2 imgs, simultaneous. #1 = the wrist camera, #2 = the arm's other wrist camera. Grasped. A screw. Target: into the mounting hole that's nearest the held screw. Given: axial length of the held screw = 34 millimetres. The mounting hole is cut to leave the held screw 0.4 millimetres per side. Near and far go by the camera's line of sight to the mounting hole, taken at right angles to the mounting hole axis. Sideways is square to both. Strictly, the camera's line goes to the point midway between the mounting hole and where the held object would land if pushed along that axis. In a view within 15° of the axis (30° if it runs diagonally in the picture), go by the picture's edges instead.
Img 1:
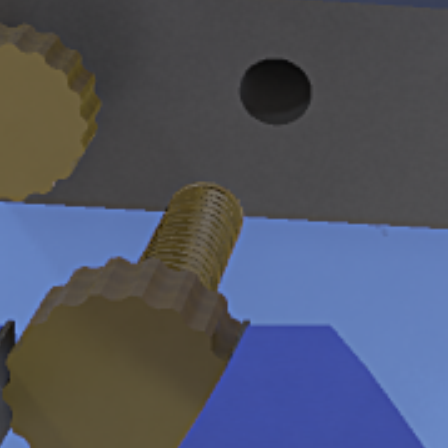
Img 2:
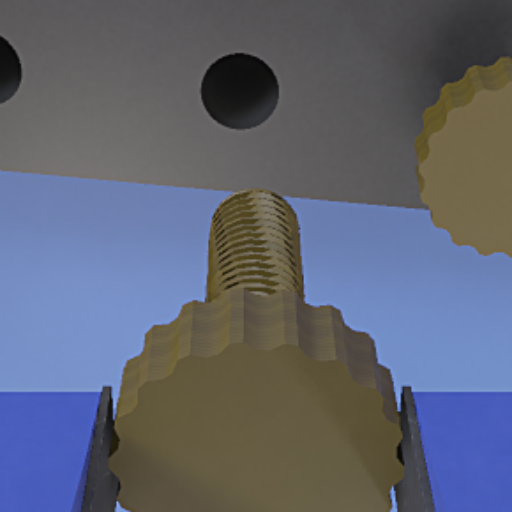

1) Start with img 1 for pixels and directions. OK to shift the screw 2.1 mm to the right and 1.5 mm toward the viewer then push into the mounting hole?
Yes. It's already straight, so go ahead.

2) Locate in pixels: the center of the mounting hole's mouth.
(275, 91)

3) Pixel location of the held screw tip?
(206, 215)

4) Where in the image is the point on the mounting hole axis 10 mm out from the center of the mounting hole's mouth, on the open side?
(264, 122)

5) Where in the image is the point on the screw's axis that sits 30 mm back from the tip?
(133, 369)

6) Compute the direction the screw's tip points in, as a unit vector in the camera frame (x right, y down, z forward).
[0.00, -0.29, 0.96]

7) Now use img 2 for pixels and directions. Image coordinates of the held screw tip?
(254, 227)

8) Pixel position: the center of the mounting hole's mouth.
(239, 92)

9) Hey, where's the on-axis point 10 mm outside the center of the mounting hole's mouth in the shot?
(236, 127)

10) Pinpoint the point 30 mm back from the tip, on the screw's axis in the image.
(256, 427)

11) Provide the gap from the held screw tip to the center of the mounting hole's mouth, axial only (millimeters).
33.6 mm

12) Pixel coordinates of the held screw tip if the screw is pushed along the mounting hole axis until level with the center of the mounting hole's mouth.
(262, 87)

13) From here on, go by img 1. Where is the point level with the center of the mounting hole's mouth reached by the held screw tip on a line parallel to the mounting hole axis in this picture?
(254, 96)

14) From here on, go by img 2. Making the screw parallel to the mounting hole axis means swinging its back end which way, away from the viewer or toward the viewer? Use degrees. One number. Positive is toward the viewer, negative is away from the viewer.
-1
